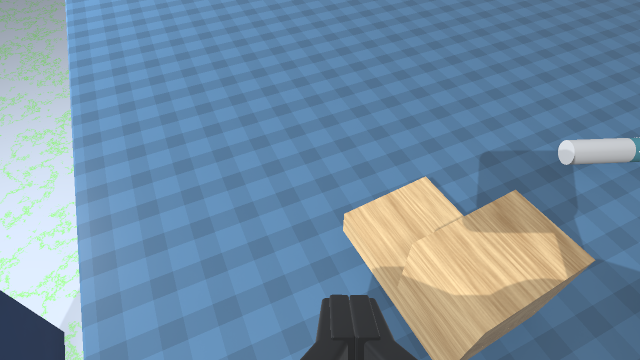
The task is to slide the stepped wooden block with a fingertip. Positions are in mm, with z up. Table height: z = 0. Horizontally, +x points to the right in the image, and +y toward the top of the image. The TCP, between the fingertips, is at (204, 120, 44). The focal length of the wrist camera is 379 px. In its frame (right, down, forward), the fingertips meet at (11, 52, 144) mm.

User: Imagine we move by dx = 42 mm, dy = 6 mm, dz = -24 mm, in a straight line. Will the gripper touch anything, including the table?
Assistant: Yes.

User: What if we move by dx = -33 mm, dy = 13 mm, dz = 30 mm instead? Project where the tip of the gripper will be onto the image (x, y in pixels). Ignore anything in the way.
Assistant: (254, 248)

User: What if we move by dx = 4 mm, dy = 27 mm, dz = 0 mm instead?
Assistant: (354, 255)
